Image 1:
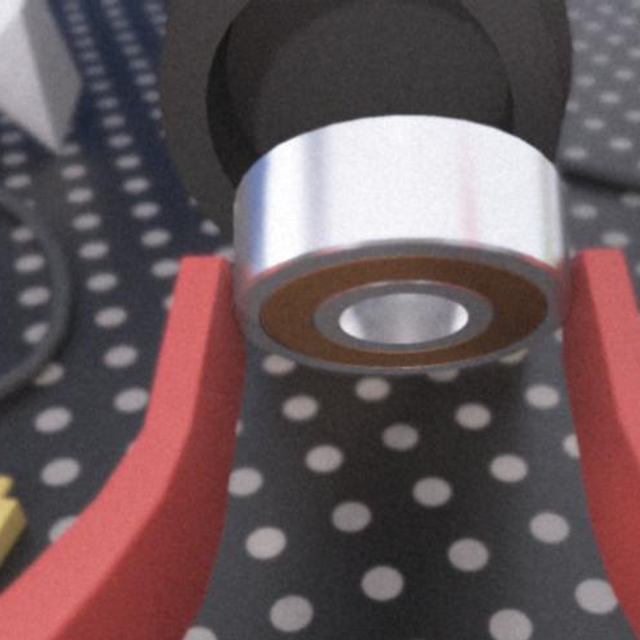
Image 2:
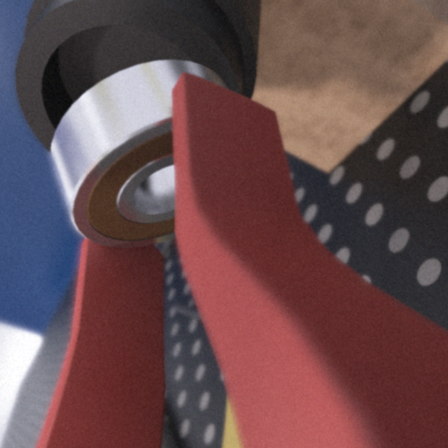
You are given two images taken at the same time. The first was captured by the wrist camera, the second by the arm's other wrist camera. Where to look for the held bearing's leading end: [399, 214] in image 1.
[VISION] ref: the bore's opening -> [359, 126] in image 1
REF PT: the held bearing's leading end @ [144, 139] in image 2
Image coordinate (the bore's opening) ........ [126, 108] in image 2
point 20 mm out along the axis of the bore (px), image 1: [338, 244]
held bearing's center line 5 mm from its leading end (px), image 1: [401, 268]
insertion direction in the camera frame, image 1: [0.04, -0.65, 0.76]
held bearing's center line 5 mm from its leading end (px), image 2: [157, 165]
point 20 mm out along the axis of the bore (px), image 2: [97, 196]
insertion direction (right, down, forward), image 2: [0.14, -0.74, 0.66]
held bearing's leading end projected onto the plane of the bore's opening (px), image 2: [155, 99]
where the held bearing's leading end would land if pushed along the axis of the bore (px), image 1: [404, 160]

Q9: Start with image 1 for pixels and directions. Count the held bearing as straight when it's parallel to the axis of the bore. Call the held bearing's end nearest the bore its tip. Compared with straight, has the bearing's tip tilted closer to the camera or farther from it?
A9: Closer to the camera.

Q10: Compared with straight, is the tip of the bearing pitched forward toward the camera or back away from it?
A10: The tip is pitched forward toward the camera.

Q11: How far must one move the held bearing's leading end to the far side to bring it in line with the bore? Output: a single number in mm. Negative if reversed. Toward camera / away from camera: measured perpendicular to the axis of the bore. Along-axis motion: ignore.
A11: -2.7

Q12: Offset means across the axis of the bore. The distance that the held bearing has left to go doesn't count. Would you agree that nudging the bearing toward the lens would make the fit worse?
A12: No

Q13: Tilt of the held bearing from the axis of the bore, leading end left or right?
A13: left

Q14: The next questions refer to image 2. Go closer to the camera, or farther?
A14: Farther.

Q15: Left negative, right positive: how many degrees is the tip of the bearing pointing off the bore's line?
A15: -31.4°
